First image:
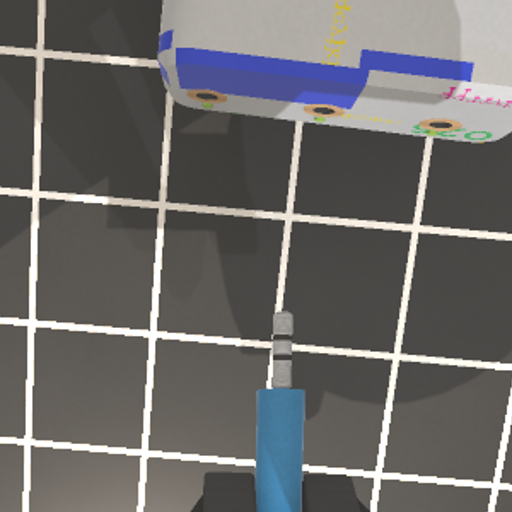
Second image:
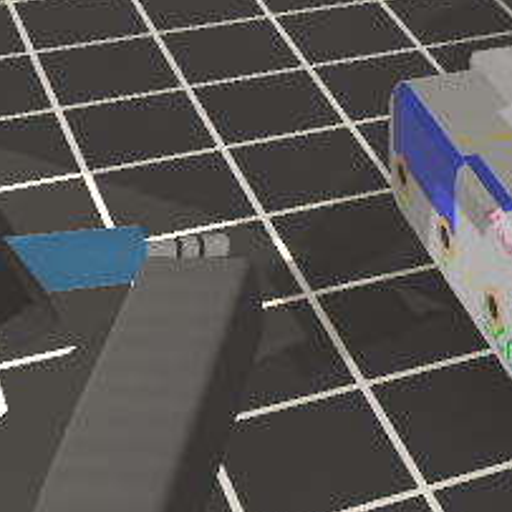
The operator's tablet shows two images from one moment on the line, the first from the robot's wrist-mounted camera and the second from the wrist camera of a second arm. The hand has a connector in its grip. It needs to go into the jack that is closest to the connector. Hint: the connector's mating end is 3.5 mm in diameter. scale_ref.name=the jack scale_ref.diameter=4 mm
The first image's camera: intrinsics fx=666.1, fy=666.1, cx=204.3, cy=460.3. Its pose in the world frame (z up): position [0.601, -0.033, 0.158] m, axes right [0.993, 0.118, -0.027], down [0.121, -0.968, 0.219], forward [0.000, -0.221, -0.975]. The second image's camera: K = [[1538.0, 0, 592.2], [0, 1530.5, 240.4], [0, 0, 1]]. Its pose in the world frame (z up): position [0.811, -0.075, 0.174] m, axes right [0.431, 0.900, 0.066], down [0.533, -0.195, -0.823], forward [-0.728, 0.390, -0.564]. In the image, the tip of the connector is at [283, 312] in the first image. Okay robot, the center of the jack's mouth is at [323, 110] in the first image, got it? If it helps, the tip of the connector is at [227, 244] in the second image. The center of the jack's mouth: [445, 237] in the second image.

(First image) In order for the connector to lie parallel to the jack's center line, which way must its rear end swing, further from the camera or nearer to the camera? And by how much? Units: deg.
Further, 10°
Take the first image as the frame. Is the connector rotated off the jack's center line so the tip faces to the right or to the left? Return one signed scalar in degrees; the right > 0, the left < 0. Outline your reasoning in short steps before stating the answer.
Tip at [283, 312]
30 mm back along its center line: [278, 477]
If it were straight, that would be at [260, 472]
The difference has a component of 18.7 px to the right
At about 5.37 px/mm, that's 18.7 / 5.37 = 3.5 mm
Its rear end leans asin(3.5 / 30) = 7° that way, so its tip points to the left
Answer: -7
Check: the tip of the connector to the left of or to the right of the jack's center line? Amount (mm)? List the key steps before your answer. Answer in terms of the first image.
Tip at [283, 312], jack at [323, 110]
Gap along the axis ≈ 35.5 mm
Pushed straight in, it lands at [313, 99]
Its miss has a component of 12.0 px to the left
Scale that way ≈ 5.8 px/mm
Offset = 12.0 / 5.8 = 2.1 mm
Answer: Left, 2.1 mm
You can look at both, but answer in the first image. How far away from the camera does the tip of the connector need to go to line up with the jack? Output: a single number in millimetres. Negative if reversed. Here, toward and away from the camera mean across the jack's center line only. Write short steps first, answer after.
The first image: tip at [283, 312], jack at [323, 110]
The second image: tip at [227, 244], jack at [445, 237]
Let g be the gap along the axis, d the offset away from the first image's camera, and s the offset to the right in the first image
s ≈ -2.1 mm
In the first image it looks 32.7 mm out along the axis: 0.96 g + 0.27 d = 32.7
In the second image it looks -5.8 mm across the axis (down is positive): 0.86 d + 0.51 s = -5.8
Solving: g = 35.6 mm, d = -5.5 mm
Answer: 5.5
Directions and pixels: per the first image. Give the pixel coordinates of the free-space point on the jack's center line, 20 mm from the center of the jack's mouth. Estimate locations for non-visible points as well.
[306, 228]
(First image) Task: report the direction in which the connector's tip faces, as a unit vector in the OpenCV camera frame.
[0.02, -1.00, -0.04]
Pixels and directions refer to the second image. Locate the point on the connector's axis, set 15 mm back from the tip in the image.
[132, 253]
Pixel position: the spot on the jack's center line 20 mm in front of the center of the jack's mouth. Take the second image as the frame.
[328, 260]
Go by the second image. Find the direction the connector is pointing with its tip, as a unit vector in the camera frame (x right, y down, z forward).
[0.83, -0.10, 0.55]
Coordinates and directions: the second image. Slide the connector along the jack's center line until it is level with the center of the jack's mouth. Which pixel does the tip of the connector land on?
[439, 202]
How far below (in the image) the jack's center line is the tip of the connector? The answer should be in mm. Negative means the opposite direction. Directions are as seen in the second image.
-5.9
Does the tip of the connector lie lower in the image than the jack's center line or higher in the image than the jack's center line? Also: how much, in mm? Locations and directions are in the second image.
Higher, 5.9 mm
